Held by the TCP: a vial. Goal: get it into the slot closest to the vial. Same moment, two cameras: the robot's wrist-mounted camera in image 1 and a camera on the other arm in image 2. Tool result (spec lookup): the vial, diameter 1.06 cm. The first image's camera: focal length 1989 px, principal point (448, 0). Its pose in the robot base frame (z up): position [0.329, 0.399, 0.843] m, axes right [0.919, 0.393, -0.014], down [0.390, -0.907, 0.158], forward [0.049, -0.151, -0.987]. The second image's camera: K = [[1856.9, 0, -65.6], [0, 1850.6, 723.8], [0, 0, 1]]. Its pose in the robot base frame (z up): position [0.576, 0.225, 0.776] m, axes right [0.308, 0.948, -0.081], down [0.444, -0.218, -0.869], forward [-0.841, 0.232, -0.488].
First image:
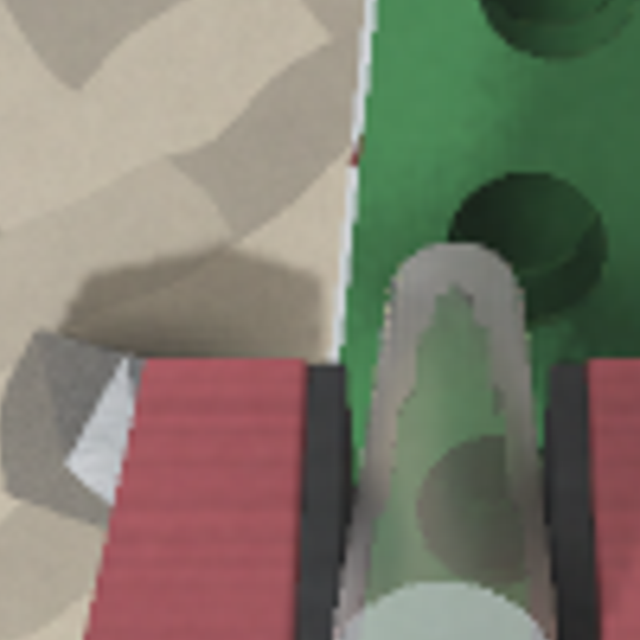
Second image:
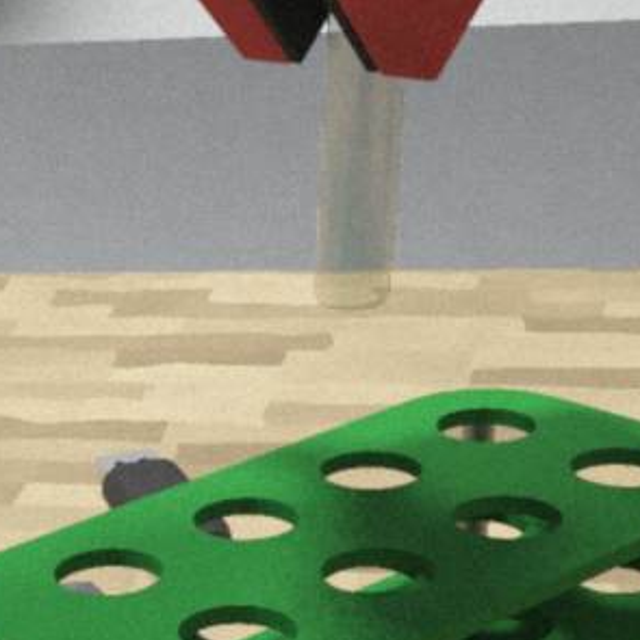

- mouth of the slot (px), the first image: (526, 250)
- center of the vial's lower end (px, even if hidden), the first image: (455, 305)
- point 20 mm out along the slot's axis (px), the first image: (533, 322)
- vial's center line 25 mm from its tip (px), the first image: (452, 407)
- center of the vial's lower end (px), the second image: (351, 301)
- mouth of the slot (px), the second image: (370, 469)
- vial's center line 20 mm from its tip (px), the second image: (360, 156)
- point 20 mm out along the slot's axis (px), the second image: (375, 335)
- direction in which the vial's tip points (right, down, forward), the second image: [0.04, 0.88, 0.46]
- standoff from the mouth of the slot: 23.2 mm
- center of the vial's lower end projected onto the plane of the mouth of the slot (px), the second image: (346, 455)
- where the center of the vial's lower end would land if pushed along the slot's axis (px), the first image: (458, 224)

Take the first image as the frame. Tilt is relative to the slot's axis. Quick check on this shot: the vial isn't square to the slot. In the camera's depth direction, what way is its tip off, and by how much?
Away from the camera, 3°

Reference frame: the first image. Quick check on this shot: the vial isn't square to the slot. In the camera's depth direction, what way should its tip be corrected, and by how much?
Toward the camera, 3°

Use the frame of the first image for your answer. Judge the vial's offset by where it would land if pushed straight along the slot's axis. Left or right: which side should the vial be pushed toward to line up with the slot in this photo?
right

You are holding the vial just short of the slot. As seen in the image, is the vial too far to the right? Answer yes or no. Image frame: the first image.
No

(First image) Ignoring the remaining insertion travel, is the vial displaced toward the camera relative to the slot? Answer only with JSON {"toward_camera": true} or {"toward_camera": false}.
{"toward_camera": true}

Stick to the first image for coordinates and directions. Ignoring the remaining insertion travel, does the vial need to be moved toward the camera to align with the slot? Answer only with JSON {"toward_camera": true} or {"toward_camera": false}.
{"toward_camera": false}
